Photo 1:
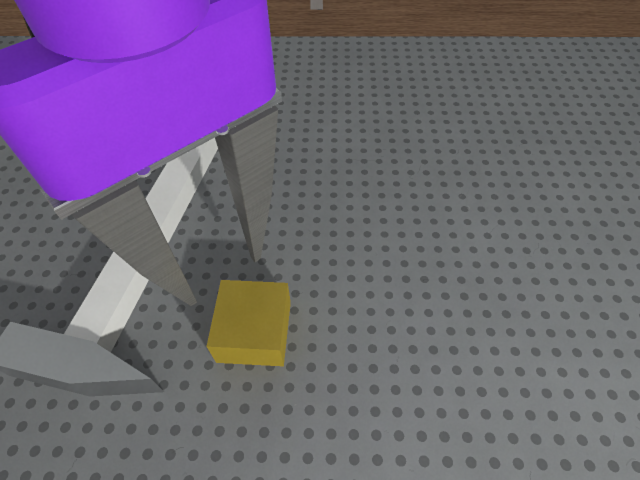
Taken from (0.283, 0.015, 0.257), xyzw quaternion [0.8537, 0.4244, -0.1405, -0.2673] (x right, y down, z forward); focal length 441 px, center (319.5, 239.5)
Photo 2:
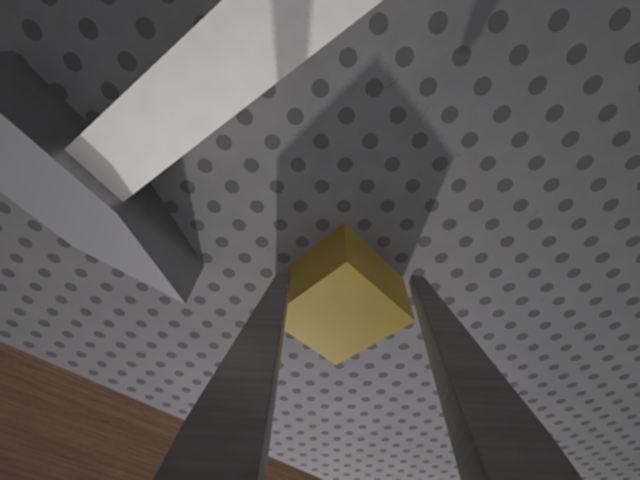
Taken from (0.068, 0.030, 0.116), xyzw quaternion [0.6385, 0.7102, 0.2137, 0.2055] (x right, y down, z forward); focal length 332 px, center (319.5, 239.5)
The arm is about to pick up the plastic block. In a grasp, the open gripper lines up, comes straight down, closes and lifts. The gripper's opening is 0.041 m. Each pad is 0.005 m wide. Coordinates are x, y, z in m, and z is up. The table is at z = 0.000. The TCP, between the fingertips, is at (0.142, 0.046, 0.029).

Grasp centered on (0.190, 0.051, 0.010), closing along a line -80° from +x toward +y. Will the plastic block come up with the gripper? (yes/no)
no
